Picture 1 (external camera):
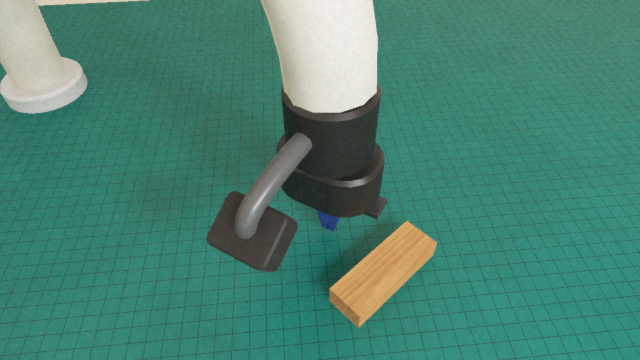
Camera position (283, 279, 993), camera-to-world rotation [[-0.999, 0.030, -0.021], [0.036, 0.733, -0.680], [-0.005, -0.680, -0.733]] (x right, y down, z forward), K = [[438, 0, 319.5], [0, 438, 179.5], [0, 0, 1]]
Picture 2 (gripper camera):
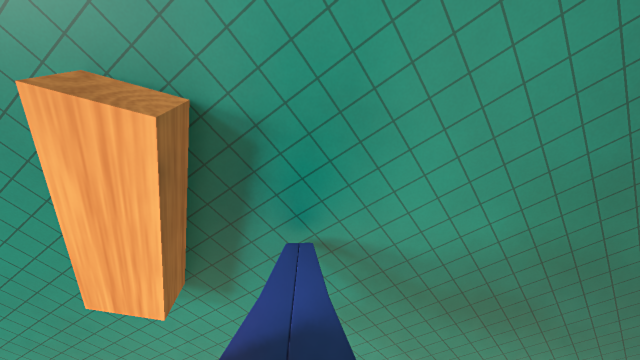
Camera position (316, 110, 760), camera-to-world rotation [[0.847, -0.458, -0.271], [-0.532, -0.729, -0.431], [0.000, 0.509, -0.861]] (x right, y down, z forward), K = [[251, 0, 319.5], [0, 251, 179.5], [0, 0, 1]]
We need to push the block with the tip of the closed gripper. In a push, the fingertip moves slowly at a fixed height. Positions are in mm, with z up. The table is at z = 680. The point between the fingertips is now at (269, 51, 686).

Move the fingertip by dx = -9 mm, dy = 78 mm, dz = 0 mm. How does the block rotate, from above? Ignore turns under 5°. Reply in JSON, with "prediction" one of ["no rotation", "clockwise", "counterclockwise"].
{"prediction": "counterclockwise"}

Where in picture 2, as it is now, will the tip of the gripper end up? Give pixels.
(118, 88)

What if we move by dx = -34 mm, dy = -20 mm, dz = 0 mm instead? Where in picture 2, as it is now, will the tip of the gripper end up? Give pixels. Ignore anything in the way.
(265, 298)

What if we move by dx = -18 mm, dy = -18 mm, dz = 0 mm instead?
(289, 285)
